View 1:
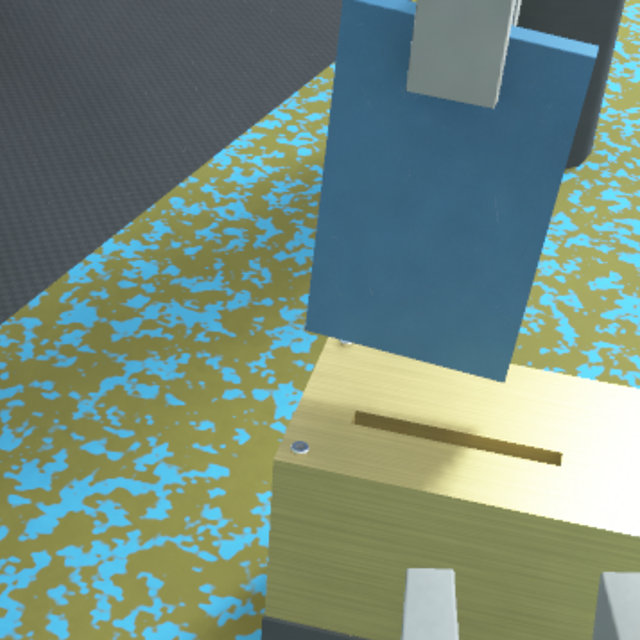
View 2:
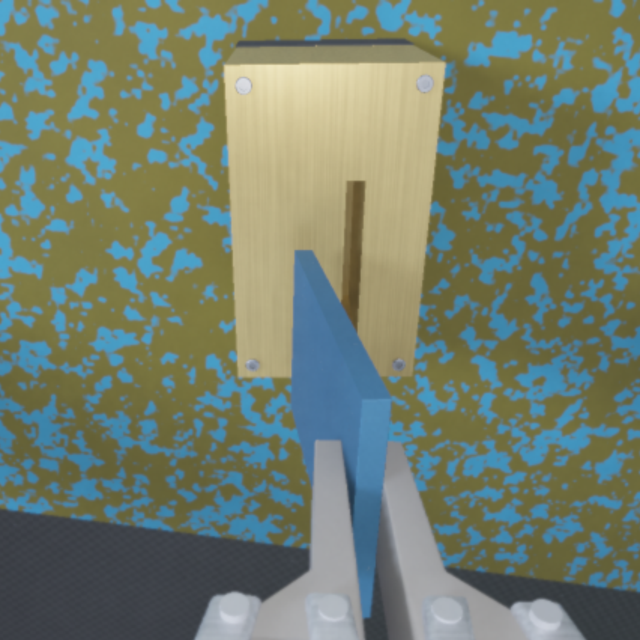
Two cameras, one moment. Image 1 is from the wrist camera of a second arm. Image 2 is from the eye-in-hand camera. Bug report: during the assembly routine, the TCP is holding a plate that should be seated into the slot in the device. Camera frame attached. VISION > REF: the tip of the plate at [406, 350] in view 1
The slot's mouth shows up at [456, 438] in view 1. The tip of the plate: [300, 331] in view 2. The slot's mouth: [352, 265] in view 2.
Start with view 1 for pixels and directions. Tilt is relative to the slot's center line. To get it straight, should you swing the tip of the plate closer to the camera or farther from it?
closer

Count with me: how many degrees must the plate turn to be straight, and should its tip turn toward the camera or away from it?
7.2 degrees, toward the camera.

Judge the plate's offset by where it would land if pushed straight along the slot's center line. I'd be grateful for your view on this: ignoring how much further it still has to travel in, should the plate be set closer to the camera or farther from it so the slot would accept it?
closer

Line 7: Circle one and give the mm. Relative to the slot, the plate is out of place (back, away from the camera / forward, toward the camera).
Back, away from the camera, 18.6 mm

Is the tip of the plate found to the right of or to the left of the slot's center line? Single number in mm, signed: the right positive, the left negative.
-16.8

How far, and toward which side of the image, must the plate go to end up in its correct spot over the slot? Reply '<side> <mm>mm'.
right 16.8mm

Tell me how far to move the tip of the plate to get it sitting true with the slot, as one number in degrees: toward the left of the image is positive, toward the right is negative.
-2.9°

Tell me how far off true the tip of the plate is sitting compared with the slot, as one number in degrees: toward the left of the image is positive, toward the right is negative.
2.9°

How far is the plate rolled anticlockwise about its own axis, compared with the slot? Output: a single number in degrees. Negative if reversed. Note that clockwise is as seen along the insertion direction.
-1.4

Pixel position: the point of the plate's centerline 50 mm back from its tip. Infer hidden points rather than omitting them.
[436, 196]

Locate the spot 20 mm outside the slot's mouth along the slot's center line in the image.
[467, 376]

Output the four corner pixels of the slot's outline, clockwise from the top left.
[355, 410], [562, 452], [561, 466], [350, 423]

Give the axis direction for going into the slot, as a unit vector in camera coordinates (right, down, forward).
[-0.09, 0.79, 0.61]

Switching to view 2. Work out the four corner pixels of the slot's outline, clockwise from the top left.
[346, 180], [365, 180], [356, 339], [339, 339]

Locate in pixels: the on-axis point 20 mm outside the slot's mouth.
[357, 289]

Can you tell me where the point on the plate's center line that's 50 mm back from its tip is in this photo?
[327, 407]

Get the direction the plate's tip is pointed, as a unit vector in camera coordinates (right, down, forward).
[-0.10, -0.44, 0.89]

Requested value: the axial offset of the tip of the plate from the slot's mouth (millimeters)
12.6 mm

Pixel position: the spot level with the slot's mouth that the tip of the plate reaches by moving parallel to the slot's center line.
[300, 314]

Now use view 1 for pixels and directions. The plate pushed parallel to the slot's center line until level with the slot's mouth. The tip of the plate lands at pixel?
[401, 388]

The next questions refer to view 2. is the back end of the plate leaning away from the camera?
no
